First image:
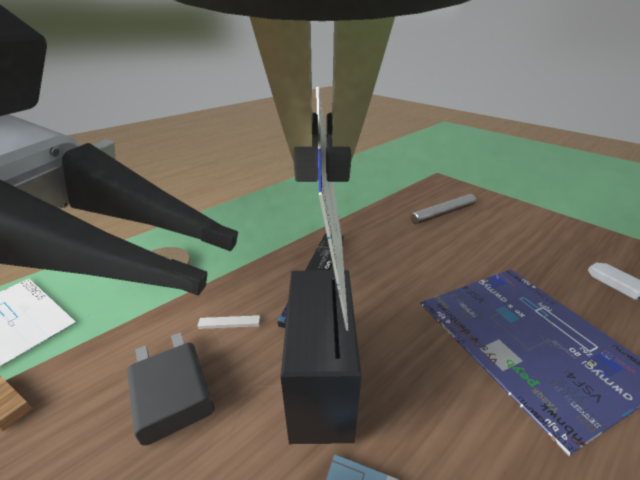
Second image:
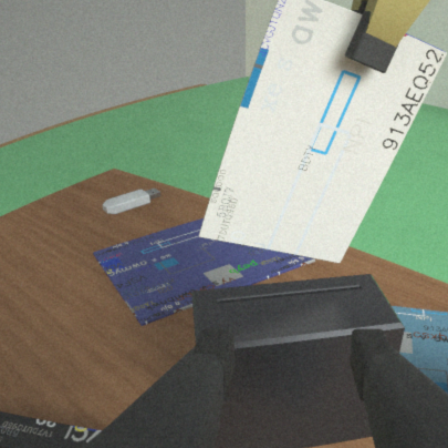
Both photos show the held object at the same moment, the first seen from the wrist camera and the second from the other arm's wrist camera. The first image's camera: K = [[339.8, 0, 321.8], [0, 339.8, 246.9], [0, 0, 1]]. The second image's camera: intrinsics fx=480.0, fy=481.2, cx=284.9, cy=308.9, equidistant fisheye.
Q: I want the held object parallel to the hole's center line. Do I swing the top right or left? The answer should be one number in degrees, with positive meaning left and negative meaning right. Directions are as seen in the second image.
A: 19
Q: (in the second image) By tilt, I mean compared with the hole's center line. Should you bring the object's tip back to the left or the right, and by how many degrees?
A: The right, 19°
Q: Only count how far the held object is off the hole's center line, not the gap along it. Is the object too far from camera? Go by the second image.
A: Yes
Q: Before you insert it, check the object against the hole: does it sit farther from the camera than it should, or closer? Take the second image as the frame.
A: Farther
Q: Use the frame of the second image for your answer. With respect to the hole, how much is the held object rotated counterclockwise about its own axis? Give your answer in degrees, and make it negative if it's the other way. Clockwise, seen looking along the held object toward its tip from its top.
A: -1
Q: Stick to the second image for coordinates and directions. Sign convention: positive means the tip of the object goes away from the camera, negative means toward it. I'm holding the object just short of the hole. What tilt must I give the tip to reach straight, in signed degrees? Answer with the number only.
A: -4
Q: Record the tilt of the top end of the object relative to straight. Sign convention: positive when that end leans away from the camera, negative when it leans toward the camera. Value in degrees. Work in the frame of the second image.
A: -4°
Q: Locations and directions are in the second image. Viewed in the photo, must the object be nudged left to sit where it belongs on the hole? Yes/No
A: No
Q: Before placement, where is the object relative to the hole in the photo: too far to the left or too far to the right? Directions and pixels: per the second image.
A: It's too far to the left.
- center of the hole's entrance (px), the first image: (335, 313)
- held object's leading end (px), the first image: (343, 279)
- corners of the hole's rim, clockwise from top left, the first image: (331, 279), (335, 279), (340, 356), (335, 356)
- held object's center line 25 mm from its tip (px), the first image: (338, 250)
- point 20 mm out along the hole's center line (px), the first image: (336, 283)
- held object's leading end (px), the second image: (272, 249)
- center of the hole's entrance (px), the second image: (291, 293)
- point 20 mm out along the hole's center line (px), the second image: (292, 246)
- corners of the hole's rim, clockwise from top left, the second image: (218, 299), (358, 285), (360, 288), (219, 302)
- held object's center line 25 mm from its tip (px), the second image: (297, 191)
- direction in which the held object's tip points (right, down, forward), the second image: [-0.34, 0.71, 0.62]
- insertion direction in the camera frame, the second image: [-0.02, 0.80, 0.60]
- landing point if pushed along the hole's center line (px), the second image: (272, 289)
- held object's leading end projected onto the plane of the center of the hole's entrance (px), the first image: (342, 304)
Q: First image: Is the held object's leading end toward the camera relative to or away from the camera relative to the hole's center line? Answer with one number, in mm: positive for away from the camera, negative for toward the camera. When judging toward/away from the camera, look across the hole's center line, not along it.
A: 6.6
